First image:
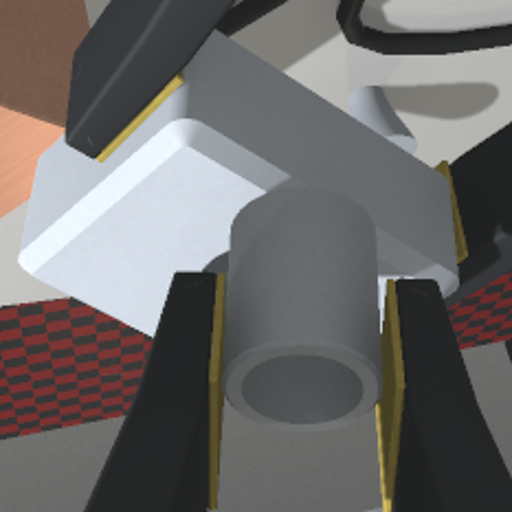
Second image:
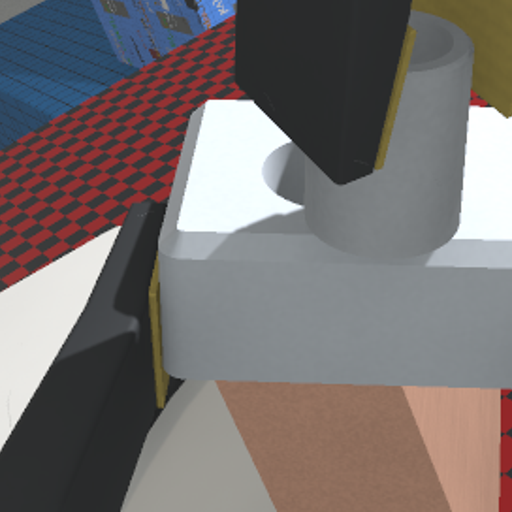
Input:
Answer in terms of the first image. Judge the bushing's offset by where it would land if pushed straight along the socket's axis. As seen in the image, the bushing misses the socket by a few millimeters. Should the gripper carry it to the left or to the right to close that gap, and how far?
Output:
To the left, 4 mm
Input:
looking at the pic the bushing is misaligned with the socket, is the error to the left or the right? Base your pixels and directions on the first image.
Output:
to the right
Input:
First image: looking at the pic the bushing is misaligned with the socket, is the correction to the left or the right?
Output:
to the left
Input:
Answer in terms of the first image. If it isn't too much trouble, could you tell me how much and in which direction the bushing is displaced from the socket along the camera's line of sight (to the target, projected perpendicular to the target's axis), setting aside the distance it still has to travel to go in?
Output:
12 mm toward the camera
